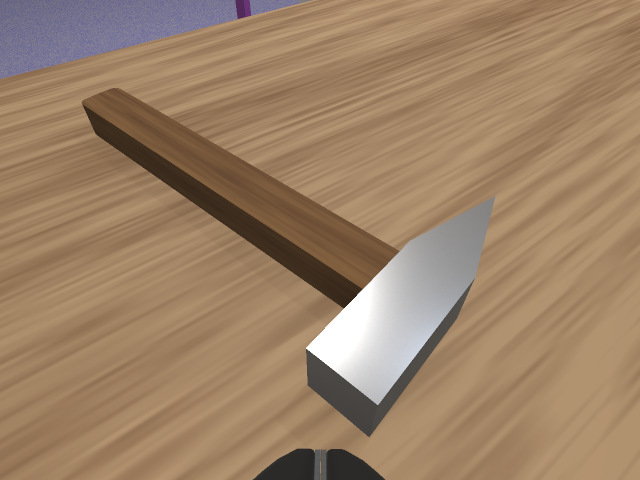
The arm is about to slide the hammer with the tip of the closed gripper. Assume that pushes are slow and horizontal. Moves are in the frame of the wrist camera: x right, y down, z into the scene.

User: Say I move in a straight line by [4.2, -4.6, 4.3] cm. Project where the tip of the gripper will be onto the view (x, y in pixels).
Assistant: [425, 292]

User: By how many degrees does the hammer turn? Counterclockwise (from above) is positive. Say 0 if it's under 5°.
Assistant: 29
